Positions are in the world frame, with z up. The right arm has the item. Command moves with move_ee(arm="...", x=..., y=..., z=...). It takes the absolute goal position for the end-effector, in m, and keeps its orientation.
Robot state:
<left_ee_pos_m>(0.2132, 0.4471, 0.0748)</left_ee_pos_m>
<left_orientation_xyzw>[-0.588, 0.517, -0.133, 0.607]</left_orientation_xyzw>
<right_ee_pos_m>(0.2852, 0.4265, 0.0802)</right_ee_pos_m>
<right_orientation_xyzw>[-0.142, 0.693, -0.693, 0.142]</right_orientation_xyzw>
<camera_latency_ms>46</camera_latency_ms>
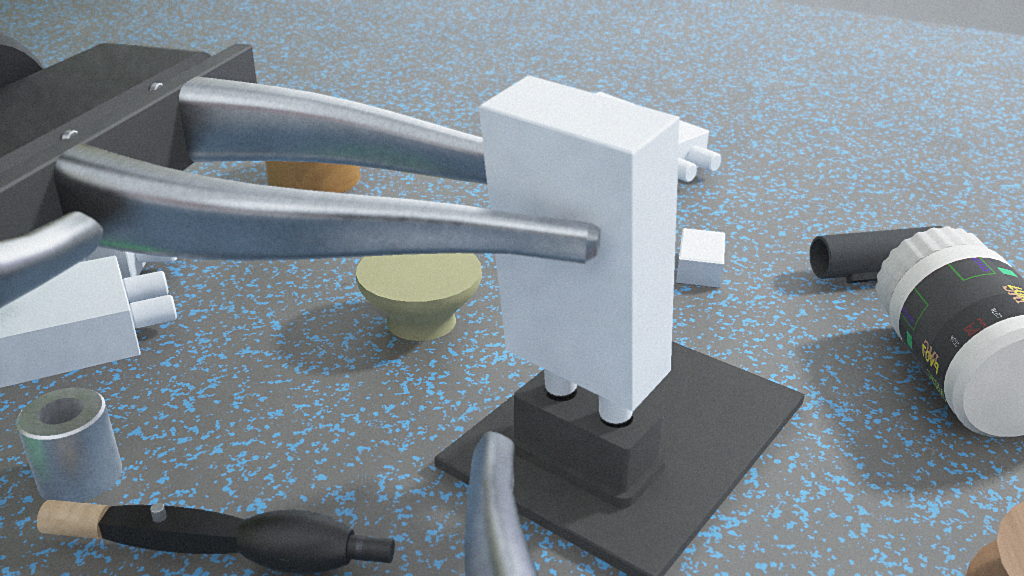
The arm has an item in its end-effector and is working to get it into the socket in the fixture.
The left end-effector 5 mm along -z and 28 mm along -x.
move_ee(arm="left", x=0.1852, y=0.4471, z=0.0698)
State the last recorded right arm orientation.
[-0.142, 0.693, -0.693, 0.142]
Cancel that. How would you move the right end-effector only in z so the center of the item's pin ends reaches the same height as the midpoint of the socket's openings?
move_ee(arm="right", x=0.2852, y=0.4265, z=0.0787)
